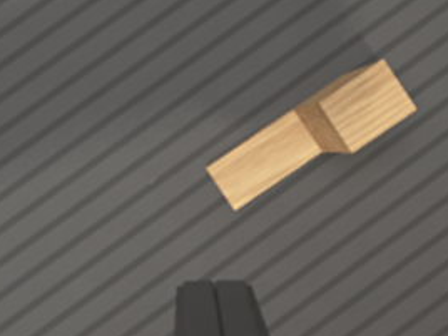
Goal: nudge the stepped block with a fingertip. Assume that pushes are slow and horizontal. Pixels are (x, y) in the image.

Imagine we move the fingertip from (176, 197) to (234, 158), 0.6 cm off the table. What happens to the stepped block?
It slides along with almost no turn.
